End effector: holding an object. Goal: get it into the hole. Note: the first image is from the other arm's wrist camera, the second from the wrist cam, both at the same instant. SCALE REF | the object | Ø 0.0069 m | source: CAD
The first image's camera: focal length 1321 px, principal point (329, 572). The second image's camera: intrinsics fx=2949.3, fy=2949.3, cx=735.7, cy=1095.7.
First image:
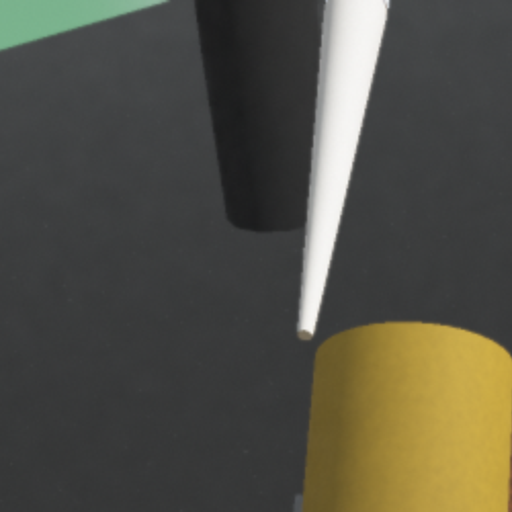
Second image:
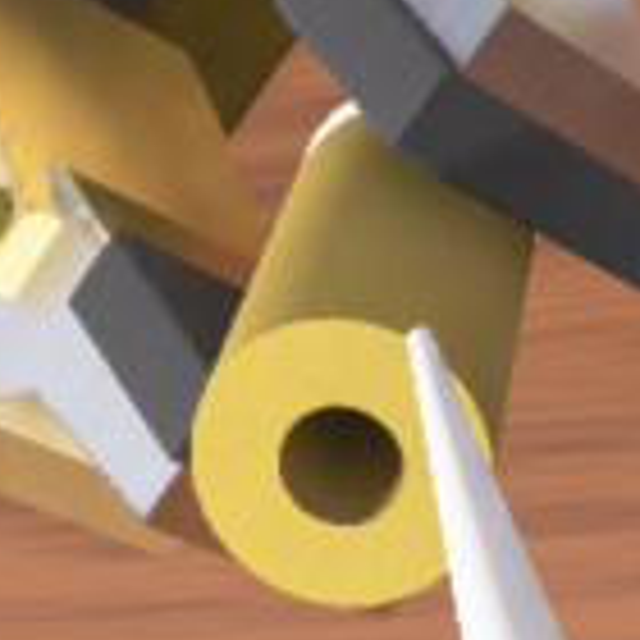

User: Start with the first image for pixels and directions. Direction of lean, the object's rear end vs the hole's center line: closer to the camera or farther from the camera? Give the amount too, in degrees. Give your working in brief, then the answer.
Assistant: Tip at (305, 335)
30 mm back along its center line: (338, 119)
If it were straight, that would be at (330, 51)
The difference has a component of 54.2 px farther from the camera
At about 5.98 px/mm, that's 54.2 / 5.98 = 9.1 mm
Its rear end leans asin(9.1 / 30) = 18° that way, so its tip points closer to the camera
Answer: farther, 18 degrees
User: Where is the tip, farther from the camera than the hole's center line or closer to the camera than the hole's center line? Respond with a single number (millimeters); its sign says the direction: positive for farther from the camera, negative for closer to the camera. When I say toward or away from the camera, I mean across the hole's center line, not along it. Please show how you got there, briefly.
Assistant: The first image: tip at (305, 335), hole at (414, 365)
The second image: tip at (420, 337), hole at (341, 466)
Let g be the gap along the axis, d the offset away from the first image's camera, and s the offset to the right in the first image
s ≈ -10.2 mm
In the first image it looks 2.2 mm out along the axis: 0.92 g - 0.4 d - 0.02 s = 2.2
In the second image it looks 2.3 mm across the axis (right is positive): 0.96 d - 0.27 s = 2.3
Solving: g = 2.0 mm, d = -0.5 mm
Answer: -0.5
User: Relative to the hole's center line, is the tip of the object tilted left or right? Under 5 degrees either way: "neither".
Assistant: neither
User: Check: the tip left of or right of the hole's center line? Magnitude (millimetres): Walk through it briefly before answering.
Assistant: Tip at (305, 335), hole at (414, 365)
Gap along the axis ≈ 2.0 mm
Pushed straight in, it lands at (303, 354)
Its miss has a component of 111.3 px left
Scale that way ≈ 10.9 px/mm
Offset = 111.3 / 10.9 = 10.2 mm
Answer: left, 10.2 mm
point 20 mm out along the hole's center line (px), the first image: (426, 171)
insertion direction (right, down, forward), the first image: [-0.08, 0.97, -0.25]
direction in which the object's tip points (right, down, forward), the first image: [-0.11, 0.84, -0.53]
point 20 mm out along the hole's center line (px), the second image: (302, 599)
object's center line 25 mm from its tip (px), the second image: (494, 581)
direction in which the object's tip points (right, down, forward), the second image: [-0.23, -0.69, 0.69]
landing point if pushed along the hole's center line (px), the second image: (423, 326)
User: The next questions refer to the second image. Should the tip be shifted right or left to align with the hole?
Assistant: left
